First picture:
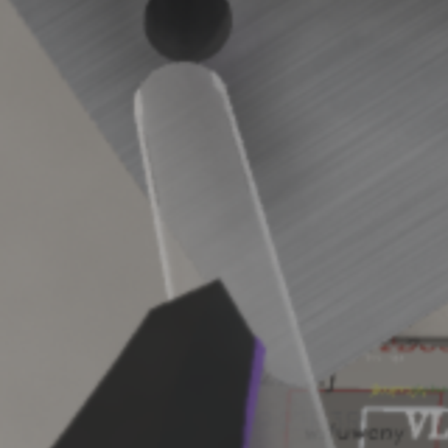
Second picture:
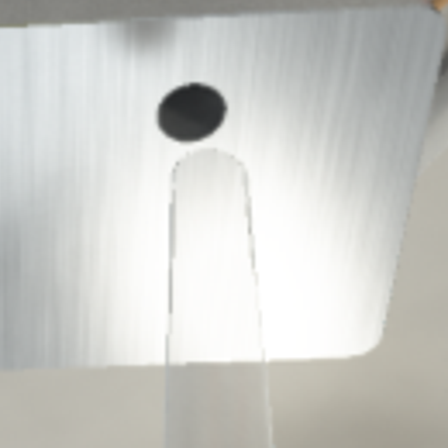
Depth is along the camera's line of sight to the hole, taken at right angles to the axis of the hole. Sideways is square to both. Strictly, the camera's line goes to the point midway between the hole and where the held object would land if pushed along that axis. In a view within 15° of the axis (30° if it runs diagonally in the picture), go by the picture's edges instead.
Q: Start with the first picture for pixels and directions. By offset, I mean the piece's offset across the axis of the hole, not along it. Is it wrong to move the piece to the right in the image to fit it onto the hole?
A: No

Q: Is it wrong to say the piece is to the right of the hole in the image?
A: Yes

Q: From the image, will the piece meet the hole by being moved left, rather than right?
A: No

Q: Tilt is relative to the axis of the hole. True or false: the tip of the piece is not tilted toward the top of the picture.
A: False

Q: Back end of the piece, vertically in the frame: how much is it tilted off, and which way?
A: 11°, down

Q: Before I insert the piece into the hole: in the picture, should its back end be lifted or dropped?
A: Lifted

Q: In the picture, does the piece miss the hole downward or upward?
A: It misses downward in the picture.

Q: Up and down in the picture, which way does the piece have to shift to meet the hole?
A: Up

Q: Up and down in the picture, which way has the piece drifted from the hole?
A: Down

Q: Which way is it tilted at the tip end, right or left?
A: left
